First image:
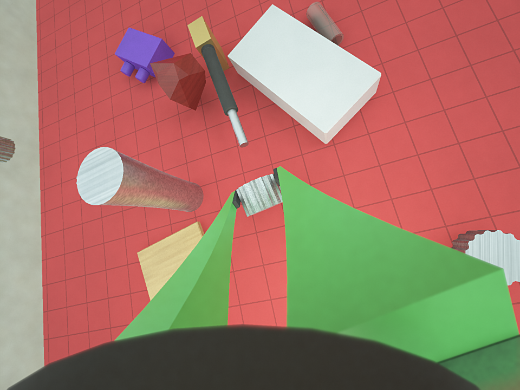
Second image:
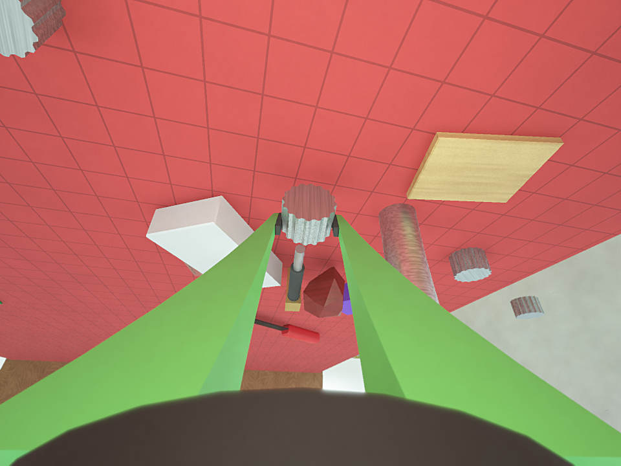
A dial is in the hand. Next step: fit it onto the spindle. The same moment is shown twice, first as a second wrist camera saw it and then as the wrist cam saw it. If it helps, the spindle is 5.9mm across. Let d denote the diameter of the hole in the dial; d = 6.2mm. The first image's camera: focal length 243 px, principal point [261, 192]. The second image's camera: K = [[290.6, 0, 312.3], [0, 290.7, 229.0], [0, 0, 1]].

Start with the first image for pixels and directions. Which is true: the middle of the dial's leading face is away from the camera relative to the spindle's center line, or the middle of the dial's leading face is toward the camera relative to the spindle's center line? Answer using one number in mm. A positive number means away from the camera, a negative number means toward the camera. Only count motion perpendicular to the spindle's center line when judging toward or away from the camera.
0
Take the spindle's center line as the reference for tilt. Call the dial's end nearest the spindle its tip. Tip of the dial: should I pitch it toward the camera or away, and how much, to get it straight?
Away, 9°
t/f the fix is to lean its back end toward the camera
true
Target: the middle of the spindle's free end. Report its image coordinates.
[244, 145]
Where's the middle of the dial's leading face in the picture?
[255, 182]
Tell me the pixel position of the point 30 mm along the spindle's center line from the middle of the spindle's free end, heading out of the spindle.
[260, 187]
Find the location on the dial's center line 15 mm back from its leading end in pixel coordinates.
[265, 205]
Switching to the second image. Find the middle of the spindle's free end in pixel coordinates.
[300, 248]
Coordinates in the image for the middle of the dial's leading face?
[306, 225]
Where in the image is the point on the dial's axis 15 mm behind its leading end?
[309, 204]
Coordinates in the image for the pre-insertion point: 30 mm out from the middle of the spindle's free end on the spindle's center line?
[304, 219]
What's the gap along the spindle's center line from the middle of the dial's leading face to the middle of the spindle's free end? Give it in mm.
26 mm
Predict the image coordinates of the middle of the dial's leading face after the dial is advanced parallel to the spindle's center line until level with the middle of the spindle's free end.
[302, 250]
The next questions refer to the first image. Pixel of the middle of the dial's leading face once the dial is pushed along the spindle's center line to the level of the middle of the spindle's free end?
[241, 145]
